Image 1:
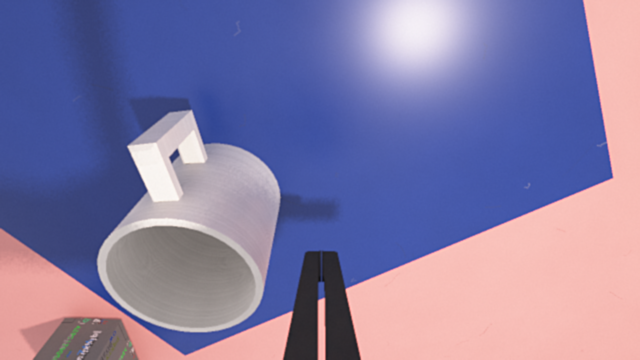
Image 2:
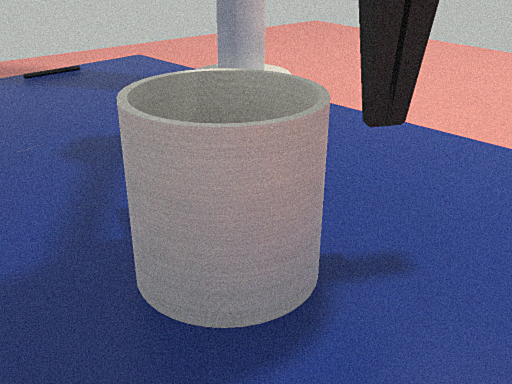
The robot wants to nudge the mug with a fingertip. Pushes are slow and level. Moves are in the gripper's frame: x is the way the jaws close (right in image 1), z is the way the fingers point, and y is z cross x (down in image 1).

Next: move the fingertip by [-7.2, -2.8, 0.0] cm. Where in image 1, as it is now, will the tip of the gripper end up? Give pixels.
[170, 210]

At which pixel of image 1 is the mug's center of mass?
[207, 216]

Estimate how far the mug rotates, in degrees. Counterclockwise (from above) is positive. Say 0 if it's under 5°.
38

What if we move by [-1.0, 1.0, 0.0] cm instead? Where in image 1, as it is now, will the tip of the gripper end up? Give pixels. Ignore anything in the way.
[302, 268]

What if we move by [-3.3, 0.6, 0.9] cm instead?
[261, 249]
